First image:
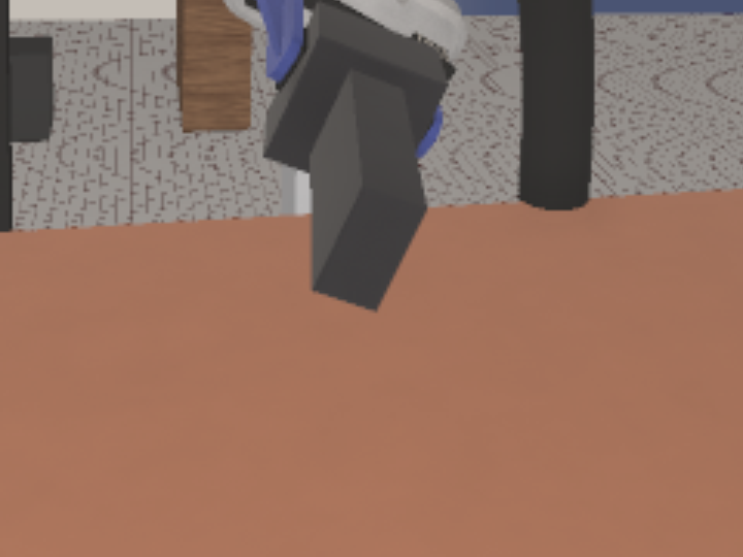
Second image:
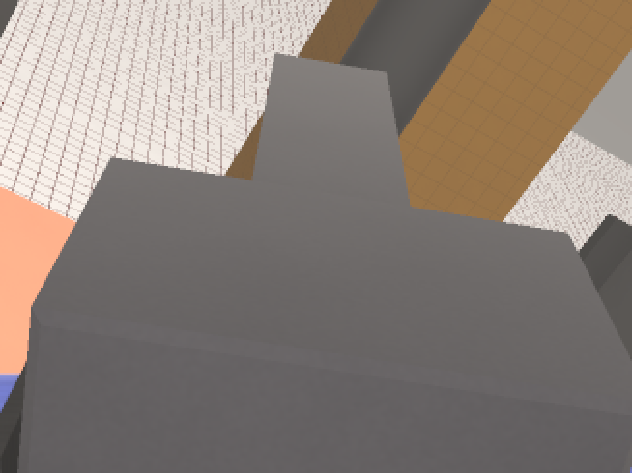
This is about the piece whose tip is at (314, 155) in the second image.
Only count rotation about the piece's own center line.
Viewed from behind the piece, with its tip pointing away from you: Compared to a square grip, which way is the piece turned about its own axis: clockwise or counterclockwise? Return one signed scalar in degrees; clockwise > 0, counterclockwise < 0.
8.1

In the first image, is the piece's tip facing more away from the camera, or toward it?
Toward
